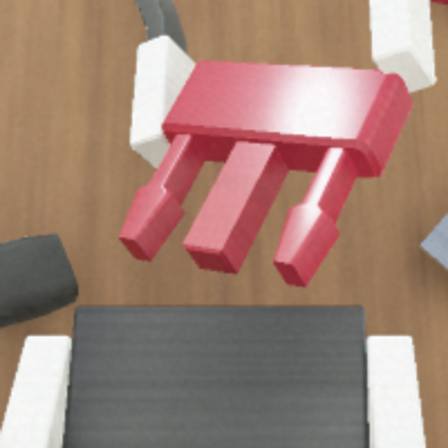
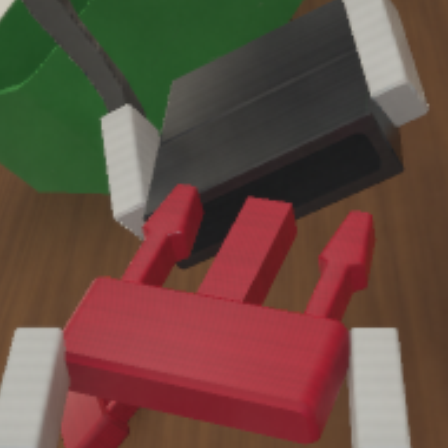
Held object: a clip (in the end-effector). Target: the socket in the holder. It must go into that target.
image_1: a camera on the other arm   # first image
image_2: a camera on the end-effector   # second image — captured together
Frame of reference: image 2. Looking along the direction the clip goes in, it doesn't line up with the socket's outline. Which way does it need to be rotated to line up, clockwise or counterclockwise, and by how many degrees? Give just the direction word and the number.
counterclockwise 22.7
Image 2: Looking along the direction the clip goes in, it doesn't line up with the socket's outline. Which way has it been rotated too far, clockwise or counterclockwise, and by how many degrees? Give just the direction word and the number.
clockwise 22.7
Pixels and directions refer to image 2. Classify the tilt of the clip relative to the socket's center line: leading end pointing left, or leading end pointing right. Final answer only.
right
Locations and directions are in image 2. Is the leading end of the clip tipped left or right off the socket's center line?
right
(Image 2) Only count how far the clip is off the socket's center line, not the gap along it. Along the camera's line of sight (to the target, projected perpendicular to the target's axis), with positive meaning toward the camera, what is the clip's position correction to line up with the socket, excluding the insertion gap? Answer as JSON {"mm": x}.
{"mm": -3}
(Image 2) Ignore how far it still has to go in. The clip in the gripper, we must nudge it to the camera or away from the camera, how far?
Away from the camera, 3 mm.
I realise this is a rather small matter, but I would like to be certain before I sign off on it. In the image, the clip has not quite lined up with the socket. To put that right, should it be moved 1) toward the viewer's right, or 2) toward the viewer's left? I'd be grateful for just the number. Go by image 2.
2
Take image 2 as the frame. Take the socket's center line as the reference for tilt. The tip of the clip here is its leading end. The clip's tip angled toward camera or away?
toward
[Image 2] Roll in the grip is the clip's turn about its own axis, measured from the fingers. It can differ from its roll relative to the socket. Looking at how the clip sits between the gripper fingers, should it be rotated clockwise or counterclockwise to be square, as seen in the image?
Clockwise
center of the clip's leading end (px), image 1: (209, 261)
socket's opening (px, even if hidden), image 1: (222, 322)
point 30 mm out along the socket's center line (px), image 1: (227, 158)
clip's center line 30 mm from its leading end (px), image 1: (282, 118)
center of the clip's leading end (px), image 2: (274, 212)
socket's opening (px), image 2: (271, 196)
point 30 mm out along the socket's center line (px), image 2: (264, 306)
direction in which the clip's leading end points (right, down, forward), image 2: [0.35, -0.71, 0.61]
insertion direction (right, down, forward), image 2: [0.02, -0.59, 0.81]
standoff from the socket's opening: 0.010 m
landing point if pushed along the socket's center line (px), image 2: (276, 180)
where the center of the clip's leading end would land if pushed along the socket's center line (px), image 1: (207, 316)
